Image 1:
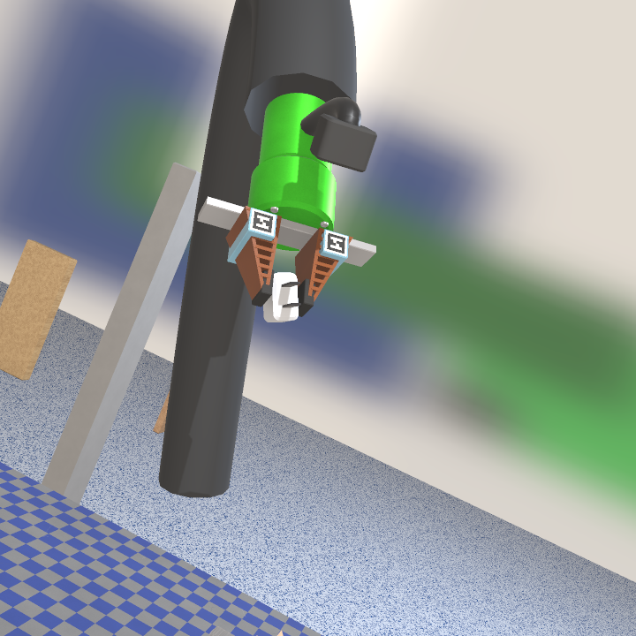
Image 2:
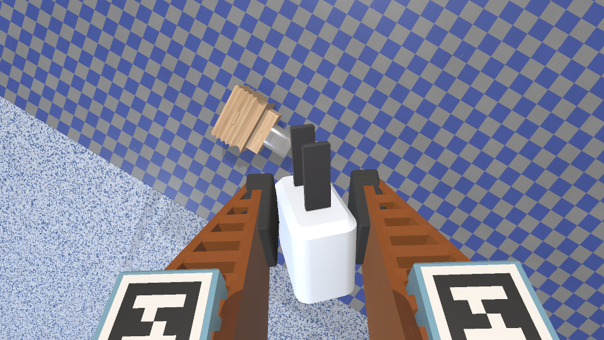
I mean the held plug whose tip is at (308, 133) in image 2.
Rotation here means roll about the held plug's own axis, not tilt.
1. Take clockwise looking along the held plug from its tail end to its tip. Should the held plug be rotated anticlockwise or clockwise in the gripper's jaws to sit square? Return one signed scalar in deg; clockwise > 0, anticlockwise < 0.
-14.4
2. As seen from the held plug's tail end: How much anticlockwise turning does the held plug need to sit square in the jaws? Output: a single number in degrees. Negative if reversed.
14.4
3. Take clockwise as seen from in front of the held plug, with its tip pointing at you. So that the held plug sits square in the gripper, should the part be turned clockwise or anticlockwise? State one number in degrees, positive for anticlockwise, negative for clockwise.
-14.4
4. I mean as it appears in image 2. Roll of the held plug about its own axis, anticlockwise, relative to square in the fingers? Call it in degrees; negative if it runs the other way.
14.4
